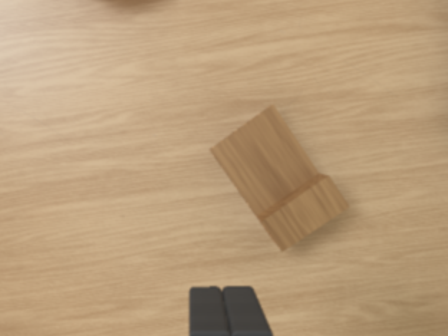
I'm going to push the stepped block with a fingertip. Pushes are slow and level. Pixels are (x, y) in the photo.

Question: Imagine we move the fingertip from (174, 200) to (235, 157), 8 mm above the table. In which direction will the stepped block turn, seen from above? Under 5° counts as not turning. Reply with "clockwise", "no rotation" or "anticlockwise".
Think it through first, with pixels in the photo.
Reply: In the photo, it goes mostly right.
The center of mass is at (282, 187).
The push's line passes above the center of mass.
Pushing right, above the center of mass, turns it clockwise.
Answer: clockwise
